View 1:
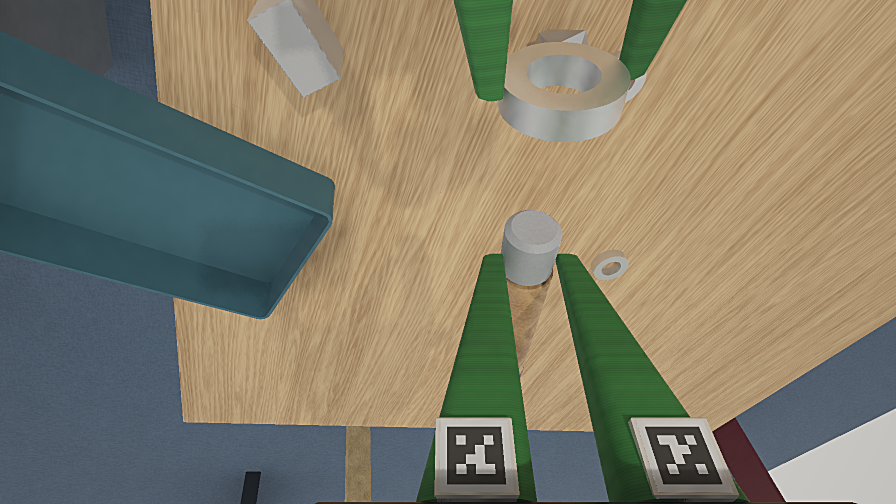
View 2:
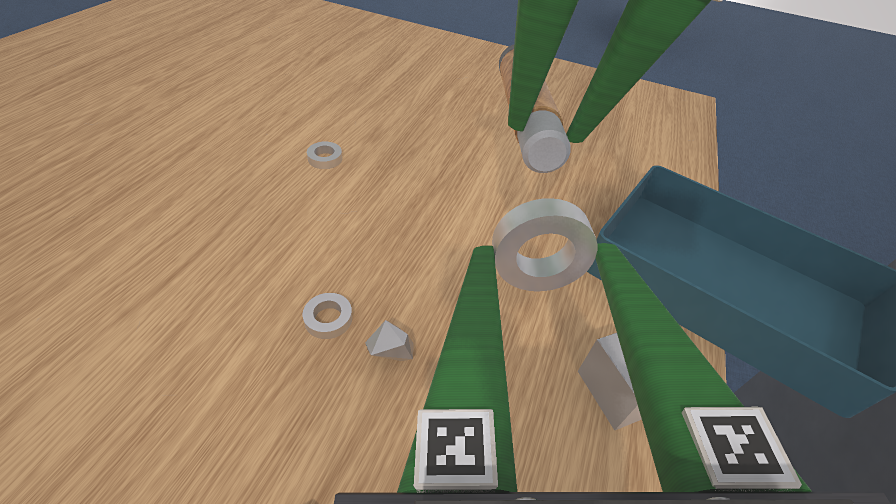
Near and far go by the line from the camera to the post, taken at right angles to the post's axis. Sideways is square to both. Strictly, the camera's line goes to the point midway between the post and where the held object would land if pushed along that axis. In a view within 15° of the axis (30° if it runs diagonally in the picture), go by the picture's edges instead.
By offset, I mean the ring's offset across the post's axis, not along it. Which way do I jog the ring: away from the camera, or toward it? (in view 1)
toward

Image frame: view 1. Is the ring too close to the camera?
No.

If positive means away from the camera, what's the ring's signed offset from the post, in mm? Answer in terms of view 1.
+14.5 mm

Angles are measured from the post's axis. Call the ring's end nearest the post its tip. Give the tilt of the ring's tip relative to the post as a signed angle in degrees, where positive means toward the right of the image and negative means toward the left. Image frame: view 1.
+2°
